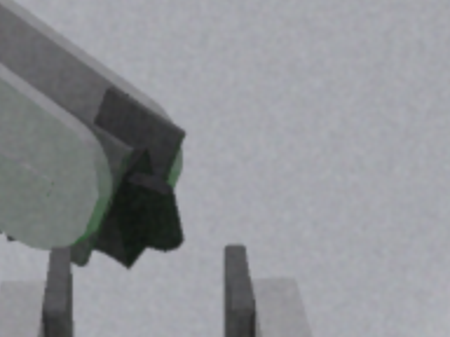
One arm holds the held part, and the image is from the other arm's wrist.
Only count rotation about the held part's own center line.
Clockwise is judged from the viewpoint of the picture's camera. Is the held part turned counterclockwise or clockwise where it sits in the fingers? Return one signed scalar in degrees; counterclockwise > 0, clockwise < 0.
27
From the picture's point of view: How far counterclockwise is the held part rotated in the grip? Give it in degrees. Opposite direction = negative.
27
